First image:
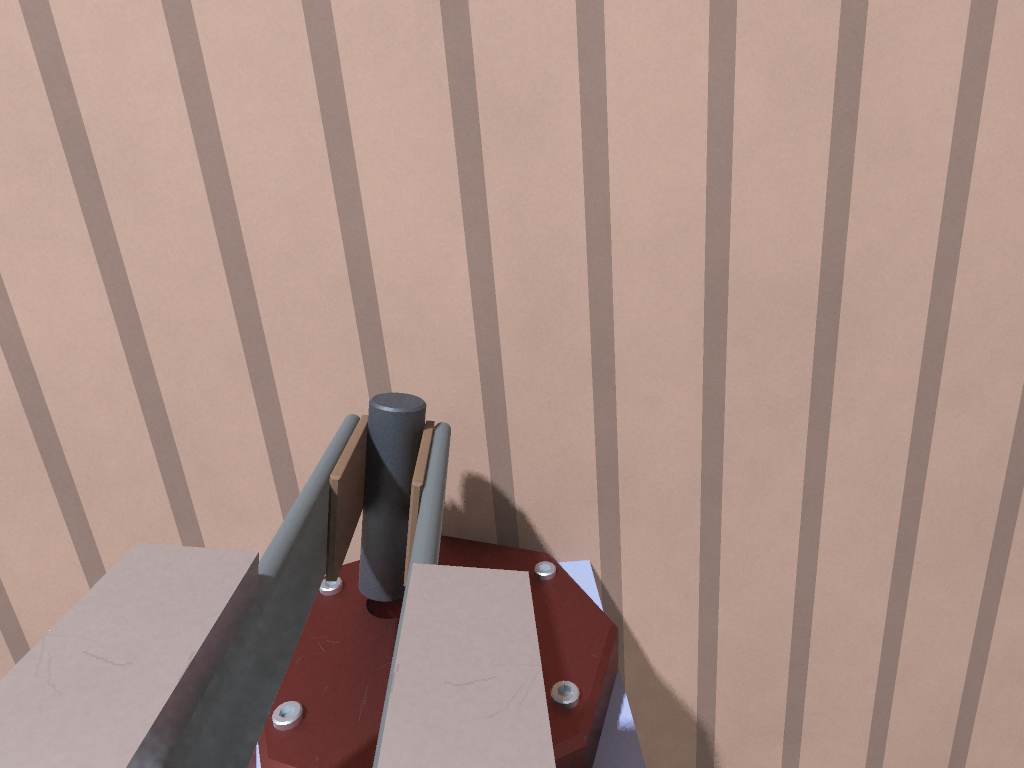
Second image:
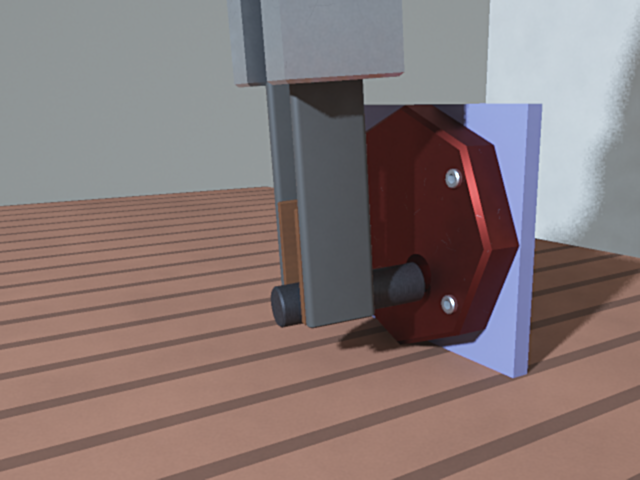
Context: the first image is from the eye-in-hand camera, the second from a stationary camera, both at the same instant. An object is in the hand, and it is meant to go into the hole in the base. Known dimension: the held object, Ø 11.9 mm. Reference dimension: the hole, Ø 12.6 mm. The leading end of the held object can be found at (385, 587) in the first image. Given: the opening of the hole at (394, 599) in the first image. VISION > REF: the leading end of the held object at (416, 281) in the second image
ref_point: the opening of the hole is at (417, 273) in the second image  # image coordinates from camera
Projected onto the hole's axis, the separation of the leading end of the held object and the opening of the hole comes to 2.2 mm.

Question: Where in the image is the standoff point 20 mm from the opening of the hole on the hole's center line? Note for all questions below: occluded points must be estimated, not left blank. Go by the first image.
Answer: (384, 523)

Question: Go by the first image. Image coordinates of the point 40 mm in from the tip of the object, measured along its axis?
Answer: (396, 422)

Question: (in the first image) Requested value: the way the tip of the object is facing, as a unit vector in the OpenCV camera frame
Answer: [-0.11, 0.96, 0.26]

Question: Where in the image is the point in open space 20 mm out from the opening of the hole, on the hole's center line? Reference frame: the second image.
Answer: (364, 282)

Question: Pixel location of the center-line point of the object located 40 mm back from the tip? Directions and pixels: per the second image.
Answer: (293, 304)

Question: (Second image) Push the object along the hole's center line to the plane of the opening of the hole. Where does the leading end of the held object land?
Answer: (421, 280)

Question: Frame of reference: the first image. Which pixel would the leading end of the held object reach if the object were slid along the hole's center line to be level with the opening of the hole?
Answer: (386, 595)

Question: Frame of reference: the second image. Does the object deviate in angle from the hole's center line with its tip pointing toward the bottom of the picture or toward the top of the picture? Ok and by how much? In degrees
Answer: Up, 1°

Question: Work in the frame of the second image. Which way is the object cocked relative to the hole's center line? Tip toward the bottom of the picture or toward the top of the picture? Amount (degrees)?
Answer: Up, 1°

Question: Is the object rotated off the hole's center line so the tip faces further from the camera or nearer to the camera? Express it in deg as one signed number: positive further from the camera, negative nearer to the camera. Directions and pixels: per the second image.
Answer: -10

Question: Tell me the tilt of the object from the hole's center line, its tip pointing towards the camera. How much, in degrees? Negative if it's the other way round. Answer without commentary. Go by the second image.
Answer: +10

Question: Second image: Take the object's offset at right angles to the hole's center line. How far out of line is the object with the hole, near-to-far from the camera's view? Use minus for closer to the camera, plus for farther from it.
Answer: -1.5 mm

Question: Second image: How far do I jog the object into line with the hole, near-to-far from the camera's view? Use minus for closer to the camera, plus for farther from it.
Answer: +1.5 mm

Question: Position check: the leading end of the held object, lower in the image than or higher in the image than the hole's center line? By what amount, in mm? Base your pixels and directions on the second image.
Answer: Lower, 2.2 mm

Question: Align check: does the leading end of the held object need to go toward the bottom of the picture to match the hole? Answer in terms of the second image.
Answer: No
